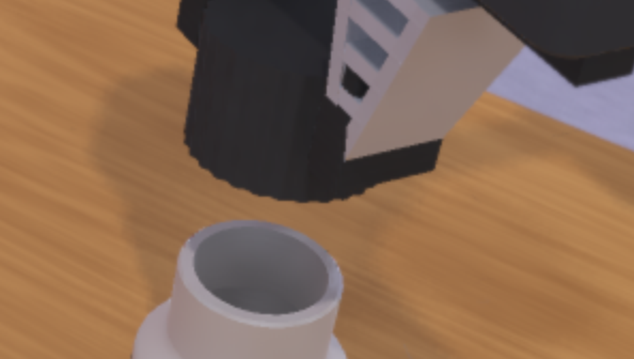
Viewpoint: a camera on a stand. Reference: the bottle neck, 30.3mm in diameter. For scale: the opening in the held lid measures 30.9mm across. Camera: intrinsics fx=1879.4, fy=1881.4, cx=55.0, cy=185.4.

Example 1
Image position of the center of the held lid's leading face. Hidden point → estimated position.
[284, 148]

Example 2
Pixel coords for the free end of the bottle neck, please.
[261, 269]

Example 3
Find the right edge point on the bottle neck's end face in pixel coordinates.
[340, 286]

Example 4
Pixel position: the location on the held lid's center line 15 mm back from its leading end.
[299, 72]

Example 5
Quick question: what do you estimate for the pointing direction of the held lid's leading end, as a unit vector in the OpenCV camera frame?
[-0.10, 0.85, 0.52]

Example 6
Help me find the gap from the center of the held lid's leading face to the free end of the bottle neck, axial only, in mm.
25.8

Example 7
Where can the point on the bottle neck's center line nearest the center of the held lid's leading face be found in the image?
[285, 155]

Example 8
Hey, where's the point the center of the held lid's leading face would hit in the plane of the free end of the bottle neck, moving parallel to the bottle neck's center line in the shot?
[260, 262]

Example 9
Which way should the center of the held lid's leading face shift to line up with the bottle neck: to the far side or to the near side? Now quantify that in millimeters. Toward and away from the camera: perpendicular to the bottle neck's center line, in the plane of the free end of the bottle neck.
2.0 mm to the near side

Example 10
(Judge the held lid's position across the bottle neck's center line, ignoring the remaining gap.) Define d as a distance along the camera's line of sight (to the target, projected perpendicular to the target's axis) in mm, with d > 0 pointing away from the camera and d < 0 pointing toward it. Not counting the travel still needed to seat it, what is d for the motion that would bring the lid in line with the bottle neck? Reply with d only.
-2.0

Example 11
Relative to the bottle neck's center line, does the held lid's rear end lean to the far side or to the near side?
Far side

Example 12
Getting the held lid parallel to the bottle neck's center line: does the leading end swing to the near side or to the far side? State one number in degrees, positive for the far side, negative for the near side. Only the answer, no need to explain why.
+5
